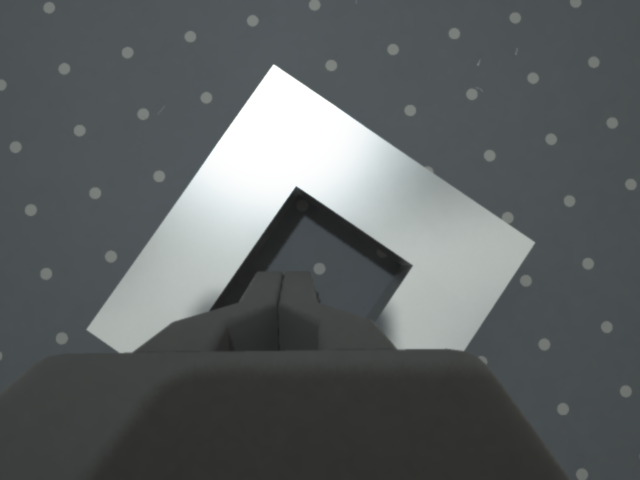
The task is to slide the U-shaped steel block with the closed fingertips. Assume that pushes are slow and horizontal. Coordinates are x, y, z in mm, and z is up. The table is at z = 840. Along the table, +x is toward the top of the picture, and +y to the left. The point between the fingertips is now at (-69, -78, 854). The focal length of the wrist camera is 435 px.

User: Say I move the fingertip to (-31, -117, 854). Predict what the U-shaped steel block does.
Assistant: It slides along with almost no turn.

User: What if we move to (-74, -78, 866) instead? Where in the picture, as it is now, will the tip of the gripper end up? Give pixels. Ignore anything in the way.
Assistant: (284, 326)
